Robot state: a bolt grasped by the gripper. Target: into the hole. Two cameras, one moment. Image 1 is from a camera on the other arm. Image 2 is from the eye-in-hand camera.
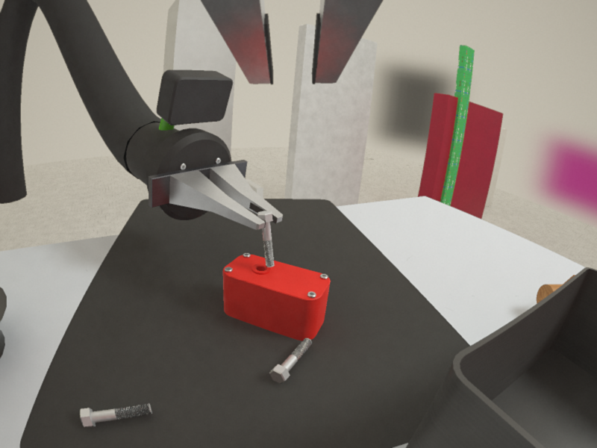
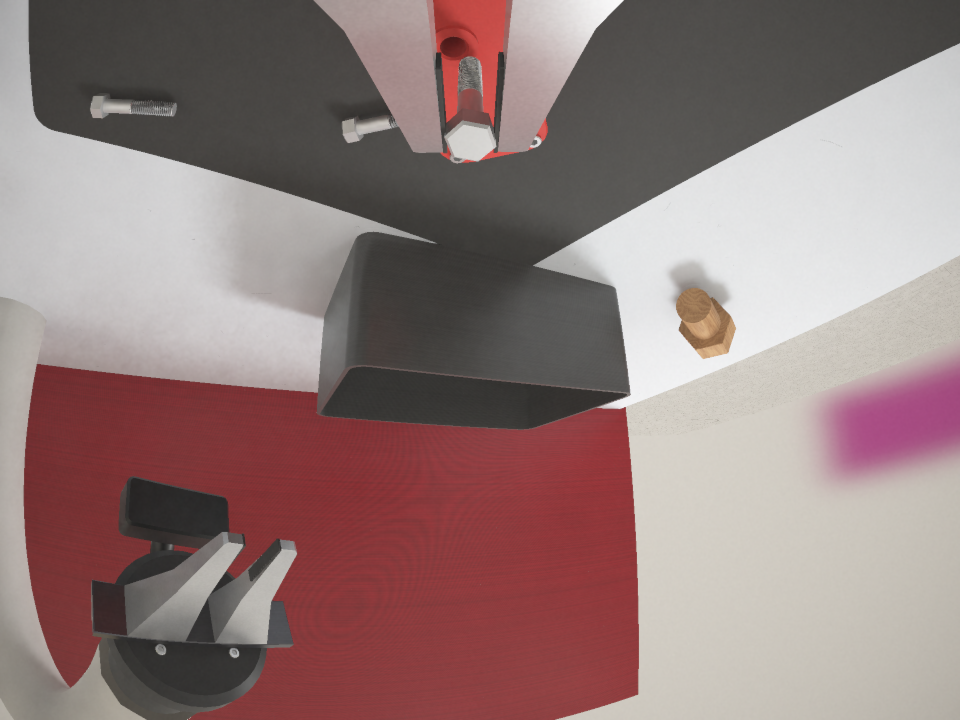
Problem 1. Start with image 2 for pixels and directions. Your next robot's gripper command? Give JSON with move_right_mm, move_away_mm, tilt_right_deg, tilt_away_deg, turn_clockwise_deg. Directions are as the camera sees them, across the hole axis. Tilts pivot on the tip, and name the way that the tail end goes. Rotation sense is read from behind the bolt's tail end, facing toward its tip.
{"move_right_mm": -4.3, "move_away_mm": -4.3, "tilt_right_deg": 1, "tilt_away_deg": 11, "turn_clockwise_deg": 0}
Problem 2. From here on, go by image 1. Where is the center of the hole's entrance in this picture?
(261, 268)
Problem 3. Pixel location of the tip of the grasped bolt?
(270, 265)
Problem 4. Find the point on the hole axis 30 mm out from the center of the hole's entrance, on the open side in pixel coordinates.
(263, 228)
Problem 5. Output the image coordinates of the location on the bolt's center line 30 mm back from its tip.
(265, 223)
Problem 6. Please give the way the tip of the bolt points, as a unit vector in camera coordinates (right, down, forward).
[0.07, 0.96, 0.26]
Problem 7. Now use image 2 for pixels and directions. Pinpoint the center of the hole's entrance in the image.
(453, 48)
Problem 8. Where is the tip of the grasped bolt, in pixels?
(470, 65)
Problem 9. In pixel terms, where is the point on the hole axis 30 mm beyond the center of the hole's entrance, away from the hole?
(452, 122)
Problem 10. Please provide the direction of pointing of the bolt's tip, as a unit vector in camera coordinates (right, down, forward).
[-0.02, -0.87, 0.50]
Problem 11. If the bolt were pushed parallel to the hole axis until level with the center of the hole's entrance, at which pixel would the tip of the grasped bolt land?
(469, 60)
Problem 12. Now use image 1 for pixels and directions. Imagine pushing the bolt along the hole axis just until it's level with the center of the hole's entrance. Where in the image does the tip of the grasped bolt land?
(269, 268)
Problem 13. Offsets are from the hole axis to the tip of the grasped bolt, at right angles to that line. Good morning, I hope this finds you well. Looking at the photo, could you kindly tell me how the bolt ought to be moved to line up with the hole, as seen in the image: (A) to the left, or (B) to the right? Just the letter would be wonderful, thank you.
A
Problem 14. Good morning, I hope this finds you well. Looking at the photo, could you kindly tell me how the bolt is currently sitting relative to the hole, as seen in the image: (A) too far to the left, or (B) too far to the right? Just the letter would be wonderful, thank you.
B
